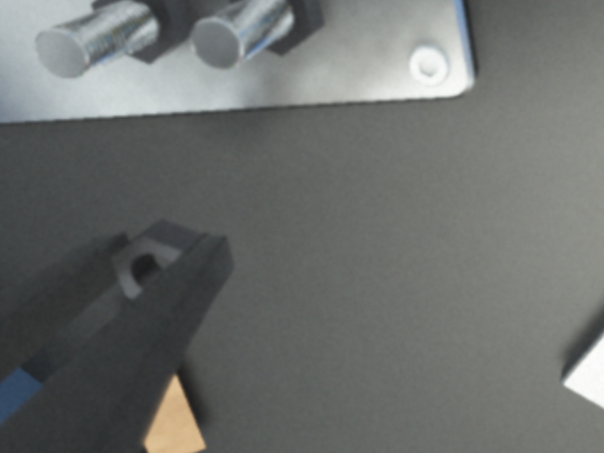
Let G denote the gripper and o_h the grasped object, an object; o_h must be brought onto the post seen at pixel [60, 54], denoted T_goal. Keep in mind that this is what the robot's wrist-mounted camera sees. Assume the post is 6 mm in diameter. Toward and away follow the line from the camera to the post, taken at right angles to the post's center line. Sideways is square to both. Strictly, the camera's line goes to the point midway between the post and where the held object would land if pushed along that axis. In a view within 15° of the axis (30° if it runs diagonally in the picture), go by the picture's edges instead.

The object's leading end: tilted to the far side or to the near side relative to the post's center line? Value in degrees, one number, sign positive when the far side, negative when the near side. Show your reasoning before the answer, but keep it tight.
Leading end at (177, 255)
10 mm back along its center line: (134, 296)
If it were straight, that would be at (135, 296)
The difference has a component of 1.1 px to the far side
At about 7.1 px/mm, that's 1.1 / 7.1 = 0.2 mm
Its tail end leans asin(0.2 / 10) = 1° that way, so its leading end points to the near side
=> -1

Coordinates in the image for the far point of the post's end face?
(43, 67)

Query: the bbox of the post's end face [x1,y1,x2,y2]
[33, 29, 87, 78]

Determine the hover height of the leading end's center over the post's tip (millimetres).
0.2

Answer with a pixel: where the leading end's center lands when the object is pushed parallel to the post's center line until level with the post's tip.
(178, 254)

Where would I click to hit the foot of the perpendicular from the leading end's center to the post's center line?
(59, 54)
